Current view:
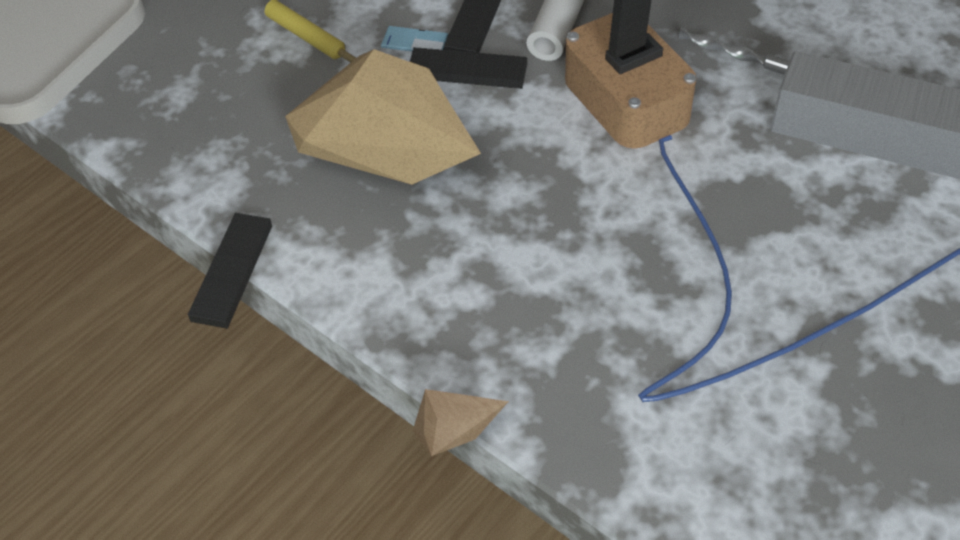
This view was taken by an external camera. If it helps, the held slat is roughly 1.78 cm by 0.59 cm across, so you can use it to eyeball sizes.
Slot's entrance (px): [634, 49]
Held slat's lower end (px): [626, 48]
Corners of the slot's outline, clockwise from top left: [614, 51], [646, 38], [654, 46], [622, 60]
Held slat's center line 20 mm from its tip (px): [630, 17]
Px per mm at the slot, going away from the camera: 1.4
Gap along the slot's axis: 3 mm
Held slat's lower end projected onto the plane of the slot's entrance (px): [626, 52]
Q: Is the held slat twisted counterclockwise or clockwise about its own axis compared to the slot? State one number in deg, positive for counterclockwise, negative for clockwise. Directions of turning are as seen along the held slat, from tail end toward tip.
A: 2
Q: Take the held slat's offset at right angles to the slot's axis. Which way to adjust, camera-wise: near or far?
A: Far.
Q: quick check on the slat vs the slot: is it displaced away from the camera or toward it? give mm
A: toward the camera, 3 mm
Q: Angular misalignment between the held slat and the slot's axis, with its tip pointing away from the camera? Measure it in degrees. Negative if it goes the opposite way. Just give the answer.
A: 2
